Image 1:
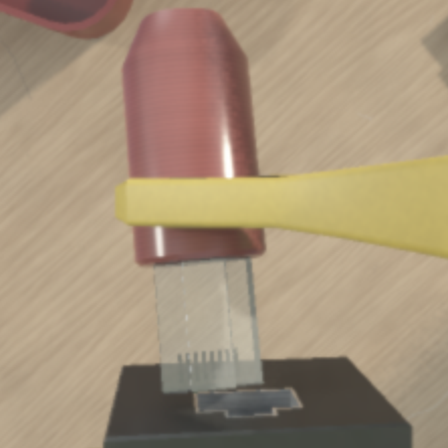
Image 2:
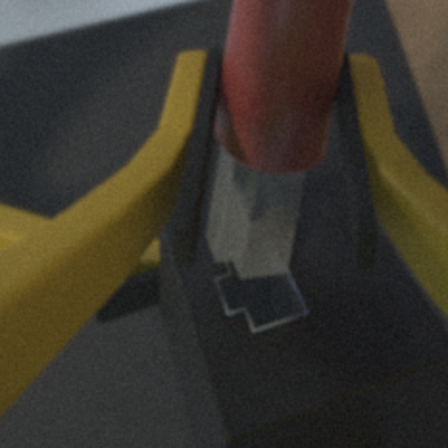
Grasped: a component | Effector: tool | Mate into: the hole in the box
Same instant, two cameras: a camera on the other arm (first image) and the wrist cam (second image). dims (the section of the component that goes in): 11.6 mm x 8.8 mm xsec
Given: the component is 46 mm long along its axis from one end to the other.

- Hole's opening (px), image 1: (246, 400)
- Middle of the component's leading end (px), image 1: (211, 386)
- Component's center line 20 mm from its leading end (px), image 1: (198, 221)
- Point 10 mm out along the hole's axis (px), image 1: (245, 318)
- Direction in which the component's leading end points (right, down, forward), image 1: [0.09, 0.98, -0.15]
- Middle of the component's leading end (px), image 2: (248, 246)
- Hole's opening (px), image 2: (263, 282)
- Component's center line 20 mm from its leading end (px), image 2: (273, 105)
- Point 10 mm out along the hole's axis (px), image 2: (265, 215)
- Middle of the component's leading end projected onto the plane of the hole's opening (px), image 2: (248, 259)
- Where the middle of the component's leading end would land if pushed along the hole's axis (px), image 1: (211, 403)
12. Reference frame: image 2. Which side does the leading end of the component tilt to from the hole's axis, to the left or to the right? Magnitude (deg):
Left, 9°
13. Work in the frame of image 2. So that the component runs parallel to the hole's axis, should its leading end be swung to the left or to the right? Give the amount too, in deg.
Right, 9°
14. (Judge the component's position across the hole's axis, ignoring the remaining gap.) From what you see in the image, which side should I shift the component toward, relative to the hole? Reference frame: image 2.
The right
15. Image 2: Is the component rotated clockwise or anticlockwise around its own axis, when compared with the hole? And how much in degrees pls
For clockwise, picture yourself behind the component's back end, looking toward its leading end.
Anticlockwise, 1°
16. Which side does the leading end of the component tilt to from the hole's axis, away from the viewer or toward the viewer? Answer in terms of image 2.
Toward
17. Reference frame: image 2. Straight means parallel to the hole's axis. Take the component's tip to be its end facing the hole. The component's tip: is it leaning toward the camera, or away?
toward
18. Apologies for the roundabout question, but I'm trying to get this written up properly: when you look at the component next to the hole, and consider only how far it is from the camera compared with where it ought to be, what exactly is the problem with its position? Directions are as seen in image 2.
It's too far from the camera
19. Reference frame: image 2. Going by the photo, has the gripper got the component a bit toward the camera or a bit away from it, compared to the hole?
A bit away from the camera, 3.7 mm.
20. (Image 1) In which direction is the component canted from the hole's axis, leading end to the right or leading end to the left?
Right
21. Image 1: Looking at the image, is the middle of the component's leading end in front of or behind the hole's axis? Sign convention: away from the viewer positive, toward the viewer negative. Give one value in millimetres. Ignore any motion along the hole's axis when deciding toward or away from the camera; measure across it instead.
-1.0
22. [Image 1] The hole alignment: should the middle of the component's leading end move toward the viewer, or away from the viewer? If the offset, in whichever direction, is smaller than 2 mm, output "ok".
ok
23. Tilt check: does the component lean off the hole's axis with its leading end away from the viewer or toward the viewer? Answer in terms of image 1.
Toward
